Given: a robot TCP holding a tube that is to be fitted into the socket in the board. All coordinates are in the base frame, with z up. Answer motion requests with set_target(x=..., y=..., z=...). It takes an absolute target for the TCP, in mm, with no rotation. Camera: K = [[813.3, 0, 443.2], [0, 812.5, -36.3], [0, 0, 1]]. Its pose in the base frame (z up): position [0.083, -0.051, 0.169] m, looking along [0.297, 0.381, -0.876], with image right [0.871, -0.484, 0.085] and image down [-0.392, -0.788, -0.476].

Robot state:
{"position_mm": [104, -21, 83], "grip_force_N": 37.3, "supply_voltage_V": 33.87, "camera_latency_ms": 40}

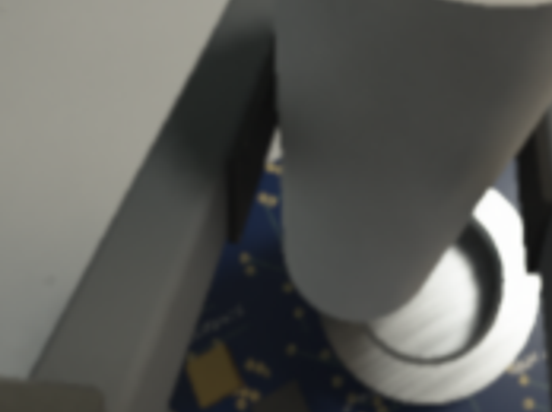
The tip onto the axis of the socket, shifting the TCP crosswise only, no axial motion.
set_target(x=112, y=-30, z=83)

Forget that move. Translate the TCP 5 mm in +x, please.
set_target(x=109, y=-21, z=83)

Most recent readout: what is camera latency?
40 ms
